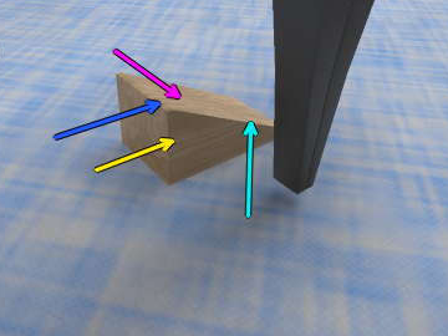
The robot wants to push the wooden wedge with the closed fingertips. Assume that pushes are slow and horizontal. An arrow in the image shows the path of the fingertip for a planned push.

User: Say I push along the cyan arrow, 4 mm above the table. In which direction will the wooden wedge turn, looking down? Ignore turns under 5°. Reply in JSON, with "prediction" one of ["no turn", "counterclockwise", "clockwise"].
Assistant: {"prediction": "counterclockwise"}
